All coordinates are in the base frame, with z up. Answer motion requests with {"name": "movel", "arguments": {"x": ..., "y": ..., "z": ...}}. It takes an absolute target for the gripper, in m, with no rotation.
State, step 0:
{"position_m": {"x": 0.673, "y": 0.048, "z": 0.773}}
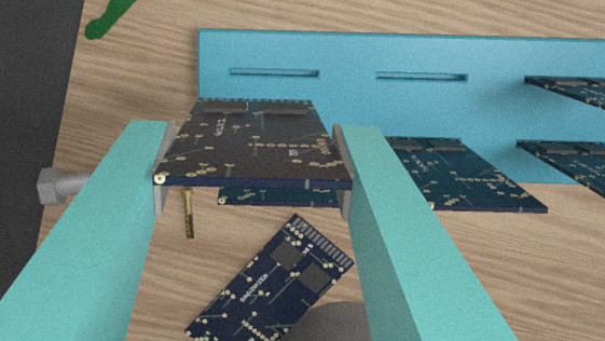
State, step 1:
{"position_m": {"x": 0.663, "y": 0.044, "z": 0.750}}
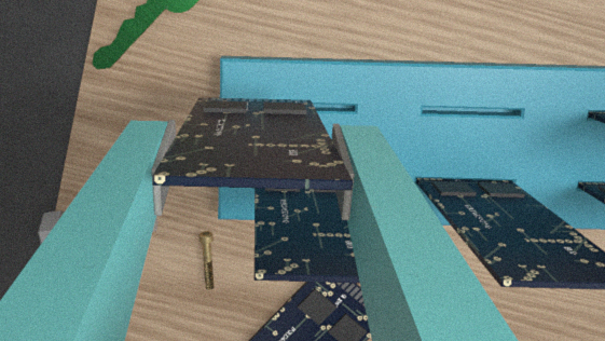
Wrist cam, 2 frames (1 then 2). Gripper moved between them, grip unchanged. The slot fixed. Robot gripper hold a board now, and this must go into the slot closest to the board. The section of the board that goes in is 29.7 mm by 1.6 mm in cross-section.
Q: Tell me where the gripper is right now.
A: {"x": 0.663, "y": 0.044, "z": 0.750}
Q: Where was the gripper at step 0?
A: {"x": 0.673, "y": 0.048, "z": 0.773}
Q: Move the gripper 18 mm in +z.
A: {"name": "movel", "arguments": {"x": 0.663, "y": 0.044, "z": 0.768}}
